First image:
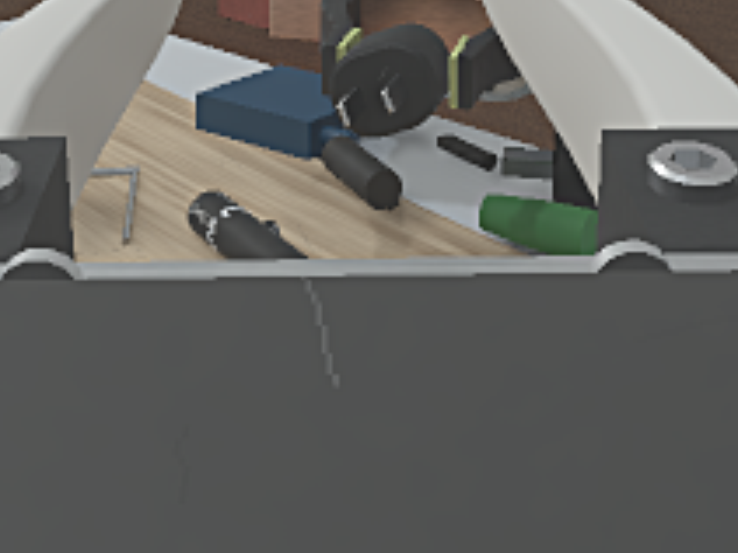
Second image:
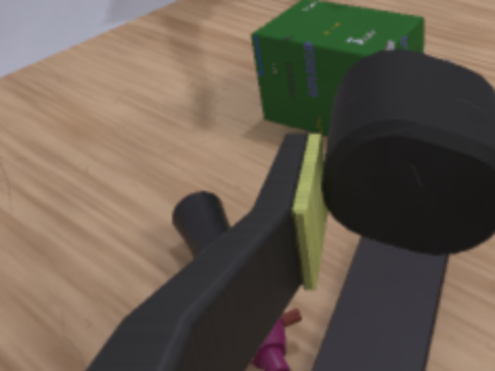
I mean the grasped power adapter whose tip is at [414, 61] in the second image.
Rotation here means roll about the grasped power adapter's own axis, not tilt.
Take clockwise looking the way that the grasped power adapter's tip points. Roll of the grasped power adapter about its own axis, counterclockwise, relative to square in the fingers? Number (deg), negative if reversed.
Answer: -22

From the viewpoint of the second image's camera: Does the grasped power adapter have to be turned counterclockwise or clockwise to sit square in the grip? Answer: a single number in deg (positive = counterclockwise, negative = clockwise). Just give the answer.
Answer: 22

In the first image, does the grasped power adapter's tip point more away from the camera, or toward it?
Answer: toward
